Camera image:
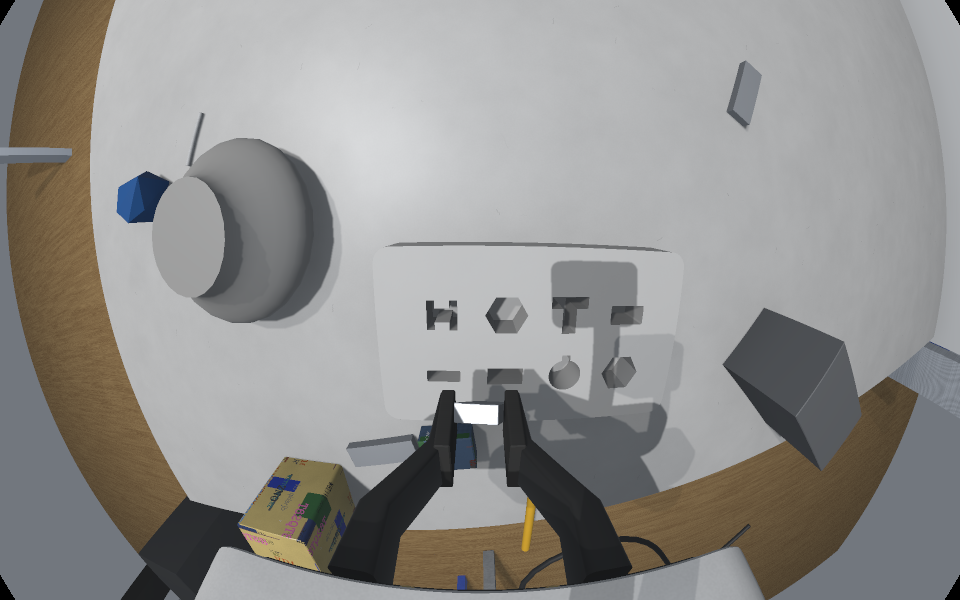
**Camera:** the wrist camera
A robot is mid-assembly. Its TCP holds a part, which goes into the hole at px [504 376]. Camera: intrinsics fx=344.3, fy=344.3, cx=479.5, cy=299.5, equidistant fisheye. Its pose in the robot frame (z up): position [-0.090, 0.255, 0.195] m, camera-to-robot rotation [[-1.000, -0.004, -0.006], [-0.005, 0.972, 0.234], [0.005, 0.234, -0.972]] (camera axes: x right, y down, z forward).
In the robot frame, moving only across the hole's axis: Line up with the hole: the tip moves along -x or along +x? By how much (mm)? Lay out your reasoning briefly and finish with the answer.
Move right ≈ 8.3 mm, along [-0.99, -0.13, 0.00]
Move to the far side ≈ -13.8 mm, along [-0.13, 0.99, 0.00]
x: 8.3 × -0.99 + -13.8 × -0.13 = -6.4 mm
Answer: -x, 6.4 mm

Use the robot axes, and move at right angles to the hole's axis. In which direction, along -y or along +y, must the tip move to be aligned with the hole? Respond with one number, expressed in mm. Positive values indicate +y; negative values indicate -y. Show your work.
Move right ≈ 8.3 mm, along [-0.99, -0.13, 0.00]
Move to the far side ≈ -13.8 mm, along [-0.13, 0.99, 0.00]
y: 8.3 × -0.13 + -13.8 × 0.99 = -14.7 mm
Answer: -14.7

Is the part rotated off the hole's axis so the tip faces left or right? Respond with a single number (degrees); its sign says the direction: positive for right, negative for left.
7

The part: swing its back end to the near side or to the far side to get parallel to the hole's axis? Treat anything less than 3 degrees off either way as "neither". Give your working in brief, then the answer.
Tip at (494, 408)
50 mm back along its center line: (477, 413)
If it were straight, that would be at (498, 467)
The difference has a component of 46.0 px to the near side
At about 1.83 px/mm, that's 46.0 / 1.83 = 25.1 mm
Its back end leans asin(25.1 / 50) = 30° that way, so its tip points to the far side
Answer: Far side

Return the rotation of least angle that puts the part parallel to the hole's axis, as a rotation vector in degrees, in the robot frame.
[-29, -11, 0]

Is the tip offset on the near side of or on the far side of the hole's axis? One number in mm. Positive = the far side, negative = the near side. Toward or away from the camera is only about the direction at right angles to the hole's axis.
13.8

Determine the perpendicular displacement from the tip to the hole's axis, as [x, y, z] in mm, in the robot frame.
[-6.4, -14.7, 0.0]
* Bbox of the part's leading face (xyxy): [477, 400, 511, 417]
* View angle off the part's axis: 8 degrees
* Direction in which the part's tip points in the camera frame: [0.18, 0.27, 0.95]
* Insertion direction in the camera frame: [-0.01, -0.23, 0.97]
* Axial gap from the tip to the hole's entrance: 11.6 mm
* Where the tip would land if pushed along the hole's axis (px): (493, 398)
